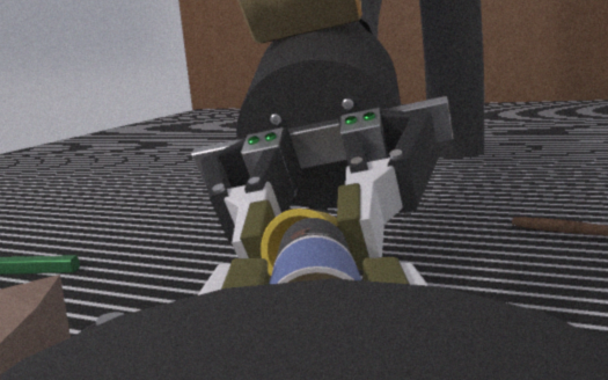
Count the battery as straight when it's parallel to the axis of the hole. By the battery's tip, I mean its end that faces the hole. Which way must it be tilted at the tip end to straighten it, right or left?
right

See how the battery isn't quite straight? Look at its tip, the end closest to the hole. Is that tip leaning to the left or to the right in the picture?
Left

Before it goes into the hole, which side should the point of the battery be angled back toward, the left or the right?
It should be angled back toward the right.

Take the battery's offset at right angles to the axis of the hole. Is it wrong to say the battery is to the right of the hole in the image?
No

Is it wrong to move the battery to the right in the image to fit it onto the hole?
Yes

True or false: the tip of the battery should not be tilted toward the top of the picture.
True
